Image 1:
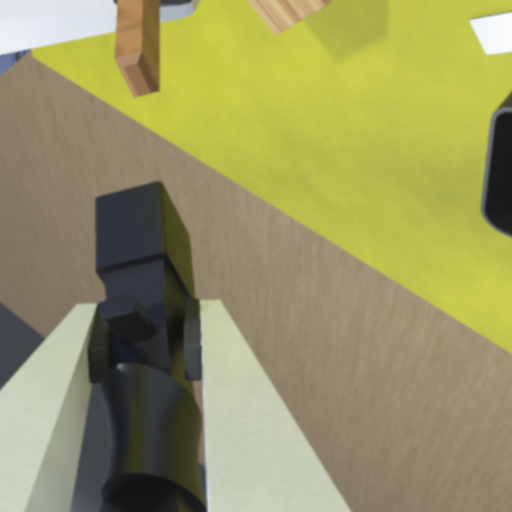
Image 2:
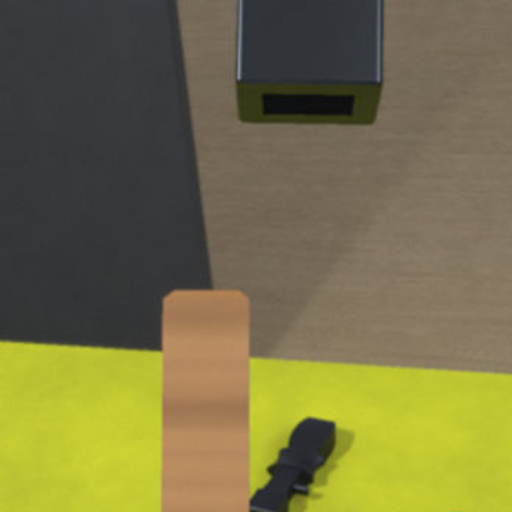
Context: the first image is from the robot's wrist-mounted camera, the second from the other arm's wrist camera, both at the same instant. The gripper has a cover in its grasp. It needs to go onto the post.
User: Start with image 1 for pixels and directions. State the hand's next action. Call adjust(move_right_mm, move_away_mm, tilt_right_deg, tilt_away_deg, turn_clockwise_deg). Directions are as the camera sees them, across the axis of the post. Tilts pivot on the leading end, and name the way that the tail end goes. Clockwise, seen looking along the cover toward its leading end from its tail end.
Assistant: adjust(-1.5, -11.0, -3, 0, 0)
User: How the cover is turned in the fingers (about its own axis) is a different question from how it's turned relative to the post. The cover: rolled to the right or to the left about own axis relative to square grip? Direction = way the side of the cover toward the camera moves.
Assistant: Left
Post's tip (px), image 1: (137,79)
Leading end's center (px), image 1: (143,217)
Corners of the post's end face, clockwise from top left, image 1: (123,66), (137,63), (151,92), (137,96)
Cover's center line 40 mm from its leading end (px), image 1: (155,456)
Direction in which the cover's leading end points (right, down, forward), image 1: [-0.06, -0.76, 0.65]
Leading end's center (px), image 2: (307,104)
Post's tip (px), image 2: (207,292)
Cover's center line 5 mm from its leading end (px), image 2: (308,60)
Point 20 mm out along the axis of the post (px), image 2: (208,112)
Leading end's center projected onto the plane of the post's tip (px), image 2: (308,287)
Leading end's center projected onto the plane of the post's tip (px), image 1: (145,128)
